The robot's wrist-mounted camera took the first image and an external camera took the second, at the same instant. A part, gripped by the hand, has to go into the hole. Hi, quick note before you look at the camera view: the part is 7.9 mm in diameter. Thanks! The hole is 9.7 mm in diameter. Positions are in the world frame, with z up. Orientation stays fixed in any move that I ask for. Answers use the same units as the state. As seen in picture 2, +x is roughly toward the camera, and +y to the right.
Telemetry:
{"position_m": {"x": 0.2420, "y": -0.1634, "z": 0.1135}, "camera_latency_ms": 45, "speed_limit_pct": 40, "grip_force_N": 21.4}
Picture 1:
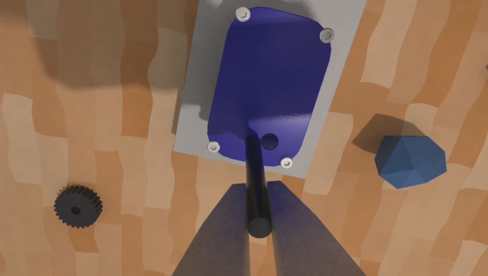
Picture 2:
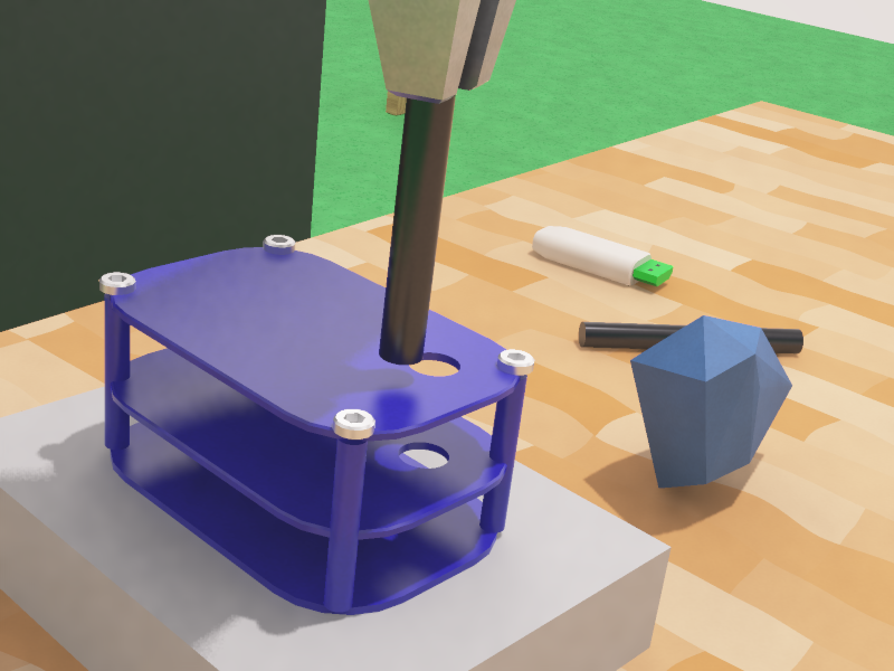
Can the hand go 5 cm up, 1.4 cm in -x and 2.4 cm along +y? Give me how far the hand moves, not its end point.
{"x": -0.0140, "y": 0.0240, "z": 0.0500}
